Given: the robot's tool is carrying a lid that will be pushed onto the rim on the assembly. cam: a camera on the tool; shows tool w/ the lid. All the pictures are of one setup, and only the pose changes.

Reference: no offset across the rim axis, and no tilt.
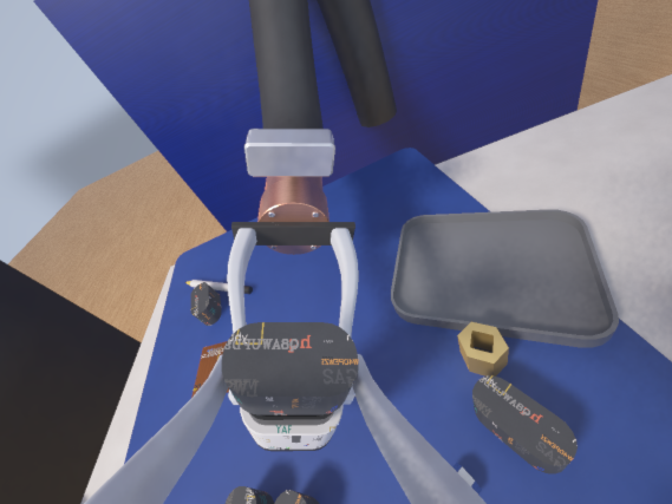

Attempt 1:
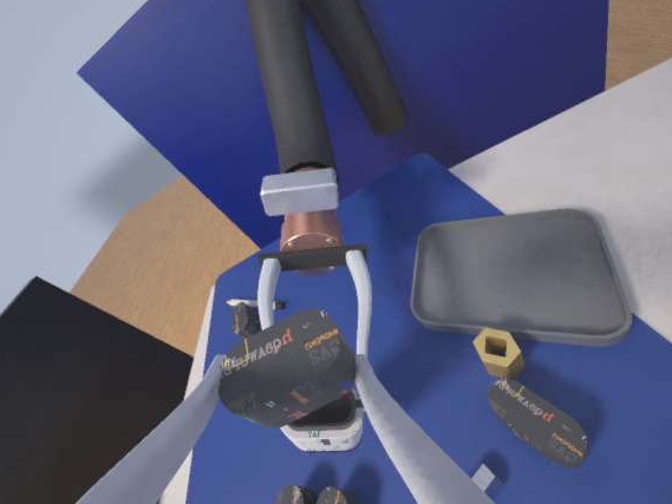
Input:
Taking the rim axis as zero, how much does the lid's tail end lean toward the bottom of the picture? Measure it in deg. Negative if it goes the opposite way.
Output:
-1

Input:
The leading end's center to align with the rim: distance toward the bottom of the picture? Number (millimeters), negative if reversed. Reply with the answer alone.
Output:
-4

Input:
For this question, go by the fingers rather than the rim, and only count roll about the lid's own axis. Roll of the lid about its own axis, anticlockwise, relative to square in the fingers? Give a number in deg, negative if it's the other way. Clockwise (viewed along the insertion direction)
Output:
+18

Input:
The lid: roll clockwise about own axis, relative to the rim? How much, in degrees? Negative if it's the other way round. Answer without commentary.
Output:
-18
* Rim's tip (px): (317, 404)

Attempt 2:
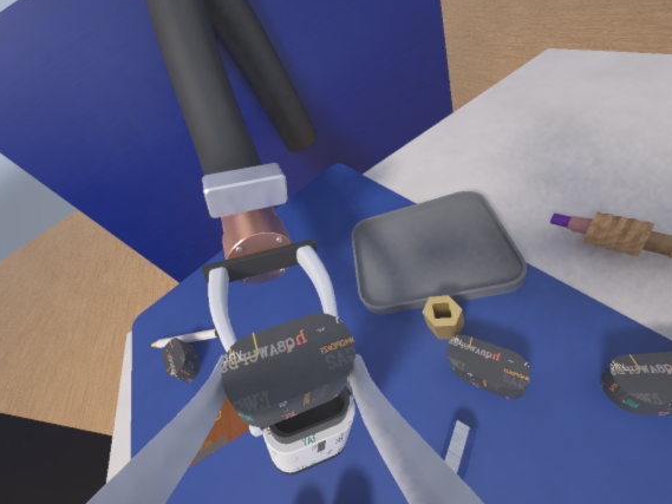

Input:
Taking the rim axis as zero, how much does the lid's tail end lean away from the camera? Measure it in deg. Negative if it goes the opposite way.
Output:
-5

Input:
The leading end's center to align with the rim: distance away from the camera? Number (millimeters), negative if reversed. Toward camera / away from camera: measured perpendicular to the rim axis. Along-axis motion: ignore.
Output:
+2

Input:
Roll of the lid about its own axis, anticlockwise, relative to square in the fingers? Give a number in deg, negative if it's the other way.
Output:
+19

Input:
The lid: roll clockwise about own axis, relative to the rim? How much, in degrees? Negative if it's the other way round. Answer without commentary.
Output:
-1
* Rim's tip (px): (308, 403)

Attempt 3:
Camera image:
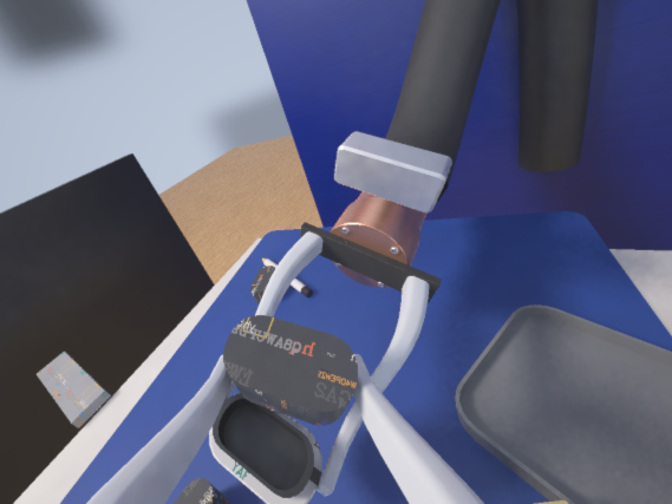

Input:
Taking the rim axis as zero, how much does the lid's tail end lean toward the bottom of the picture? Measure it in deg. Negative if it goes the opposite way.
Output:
+1

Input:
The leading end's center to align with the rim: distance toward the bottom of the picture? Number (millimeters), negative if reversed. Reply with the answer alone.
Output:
+20

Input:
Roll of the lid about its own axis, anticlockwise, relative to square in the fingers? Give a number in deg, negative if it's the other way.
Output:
-17

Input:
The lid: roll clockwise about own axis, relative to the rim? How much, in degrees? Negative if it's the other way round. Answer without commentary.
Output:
-13
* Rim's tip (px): (261, 440)

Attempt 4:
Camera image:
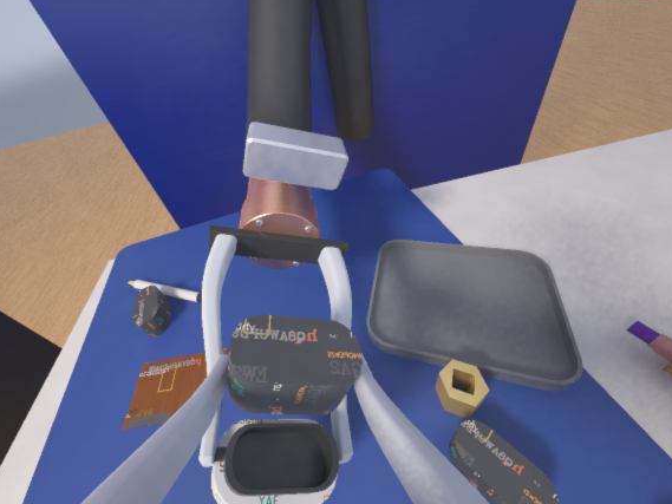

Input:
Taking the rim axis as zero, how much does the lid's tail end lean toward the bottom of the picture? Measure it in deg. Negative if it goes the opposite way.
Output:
-7

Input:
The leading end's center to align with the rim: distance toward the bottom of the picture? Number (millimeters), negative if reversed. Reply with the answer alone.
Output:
+24

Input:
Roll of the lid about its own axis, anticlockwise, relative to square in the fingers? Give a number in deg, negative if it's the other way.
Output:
+1

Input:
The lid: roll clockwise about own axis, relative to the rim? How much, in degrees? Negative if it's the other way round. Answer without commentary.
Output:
+2
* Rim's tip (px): (283, 456)

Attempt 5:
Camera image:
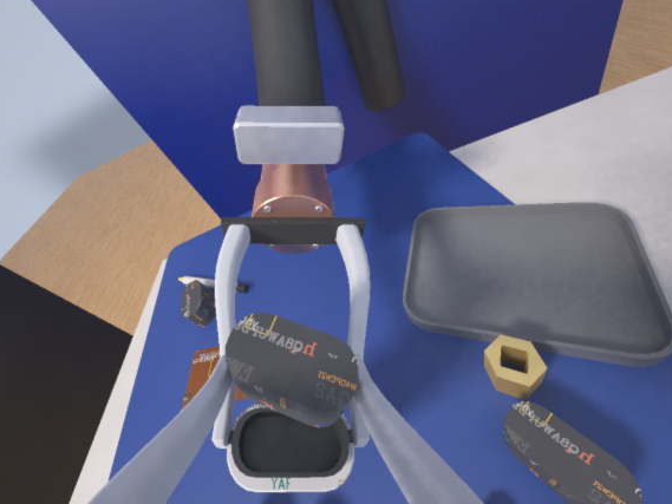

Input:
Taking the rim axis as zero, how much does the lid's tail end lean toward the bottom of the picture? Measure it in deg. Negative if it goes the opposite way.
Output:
-2

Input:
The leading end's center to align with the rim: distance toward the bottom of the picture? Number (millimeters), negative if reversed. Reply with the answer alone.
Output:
+21

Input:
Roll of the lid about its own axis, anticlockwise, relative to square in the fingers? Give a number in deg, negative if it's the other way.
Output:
-20

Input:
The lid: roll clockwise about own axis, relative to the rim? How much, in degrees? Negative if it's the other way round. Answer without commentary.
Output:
+20
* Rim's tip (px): (290, 440)
